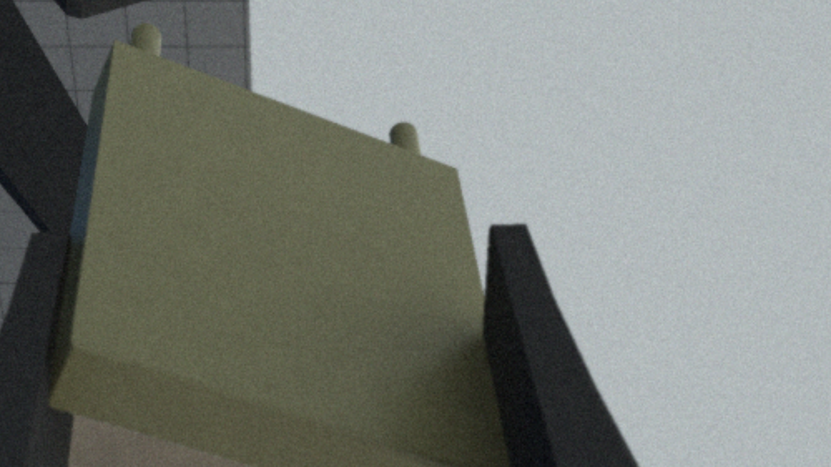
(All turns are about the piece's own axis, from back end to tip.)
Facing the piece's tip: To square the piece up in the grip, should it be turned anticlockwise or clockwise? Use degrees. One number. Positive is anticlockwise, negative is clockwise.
-24
